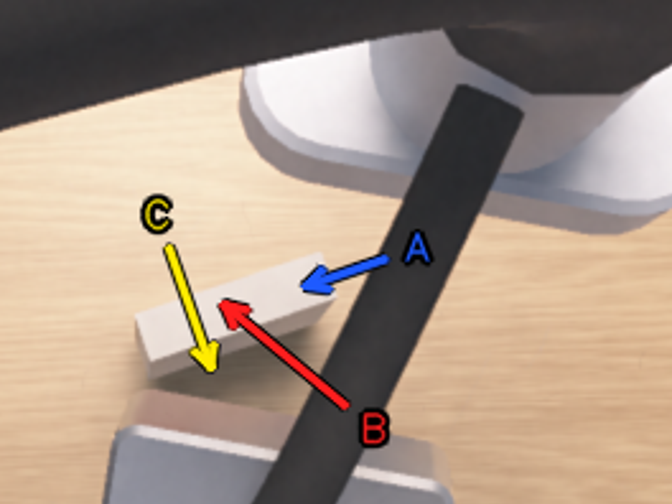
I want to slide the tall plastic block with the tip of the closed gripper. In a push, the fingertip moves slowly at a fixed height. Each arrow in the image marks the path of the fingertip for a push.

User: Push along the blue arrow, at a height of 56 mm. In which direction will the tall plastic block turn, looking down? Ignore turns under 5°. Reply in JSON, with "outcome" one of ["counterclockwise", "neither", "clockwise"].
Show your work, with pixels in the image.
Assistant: The push goes from [385, 259] to [306, 286].
In the image, it goes mostly left.
The center of mass is at [230, 318]. Projected to the push's height, it's at [234, 310].
The push's line passes through the center of mass.
Pushing left, through the center of mass, slides it with almost no turn.
Answer: {"outcome": "neither"}
